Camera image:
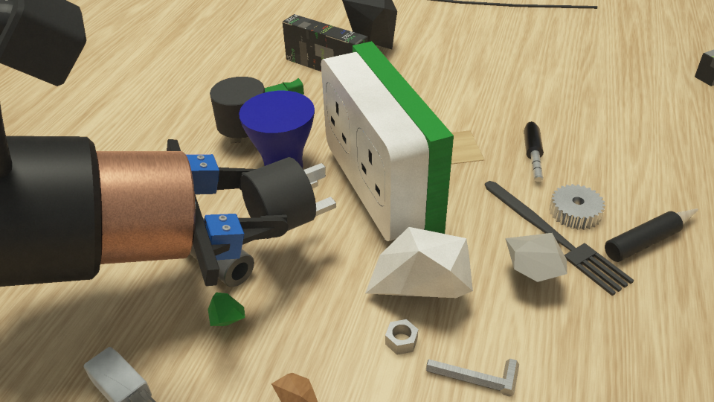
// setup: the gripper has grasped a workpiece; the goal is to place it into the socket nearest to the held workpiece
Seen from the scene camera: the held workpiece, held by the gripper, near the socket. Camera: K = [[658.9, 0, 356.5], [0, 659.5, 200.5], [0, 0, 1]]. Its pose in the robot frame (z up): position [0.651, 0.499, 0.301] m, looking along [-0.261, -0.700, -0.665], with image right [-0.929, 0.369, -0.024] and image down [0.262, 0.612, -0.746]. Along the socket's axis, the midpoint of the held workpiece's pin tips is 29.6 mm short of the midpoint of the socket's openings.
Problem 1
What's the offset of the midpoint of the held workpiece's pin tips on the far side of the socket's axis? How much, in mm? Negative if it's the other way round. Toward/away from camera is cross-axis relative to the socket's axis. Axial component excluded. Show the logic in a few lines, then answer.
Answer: Tip at (324, 179), socket at (370, 167)
Gap along the axis ≈ 29.6 mm
Pushed straight in, it lands at (370, 167)
Its miss has a component of 0.0 px further from the camera
Scale that way ≈ 0.48 px/mm
Offset = 0.0 / 0.48 = 0.0 mm
=> 0.0

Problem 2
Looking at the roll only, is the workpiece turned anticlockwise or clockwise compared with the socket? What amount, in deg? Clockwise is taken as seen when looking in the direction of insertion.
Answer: 3° clockwise

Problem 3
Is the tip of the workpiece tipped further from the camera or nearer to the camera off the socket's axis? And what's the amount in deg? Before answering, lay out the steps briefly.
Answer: If it were straight, the workpiece would be seen about 77° from end-on
It's seen about 69° from end-on
Its rear end leans 77 - 69 = 8° nearer to the camera, so its tip points further from the camera
=> 8° further

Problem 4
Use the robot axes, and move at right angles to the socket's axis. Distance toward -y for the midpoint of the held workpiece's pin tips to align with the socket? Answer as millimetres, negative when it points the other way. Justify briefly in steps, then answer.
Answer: Move toward the bottom of the picture ≈ 0.0 mm, along [0.00, 0.65, -0.76]
Move further from the camera ≈ 0.0 mm, along [0.00, -0.76, -0.65]
y: 0.0 × 0.65 + 0.0 × -0.76 = 0.0 mm
=> 0.0

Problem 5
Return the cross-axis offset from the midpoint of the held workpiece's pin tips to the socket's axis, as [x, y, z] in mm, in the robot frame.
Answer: [0.0, 0.0, 0.0]

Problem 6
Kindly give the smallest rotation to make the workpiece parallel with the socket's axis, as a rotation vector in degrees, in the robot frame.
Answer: [0, 1, -10]

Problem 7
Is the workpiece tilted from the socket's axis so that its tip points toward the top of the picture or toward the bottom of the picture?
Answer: Up

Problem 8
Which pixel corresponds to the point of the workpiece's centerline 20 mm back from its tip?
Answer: (294, 191)

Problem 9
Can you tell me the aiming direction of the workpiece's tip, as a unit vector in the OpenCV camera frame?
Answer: [0.85, -0.36, 0.40]

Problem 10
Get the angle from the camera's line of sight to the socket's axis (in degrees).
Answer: 73

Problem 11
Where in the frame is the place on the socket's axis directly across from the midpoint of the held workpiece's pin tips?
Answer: (324, 179)

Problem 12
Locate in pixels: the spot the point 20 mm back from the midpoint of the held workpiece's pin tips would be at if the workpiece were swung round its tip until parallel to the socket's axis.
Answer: (292, 188)
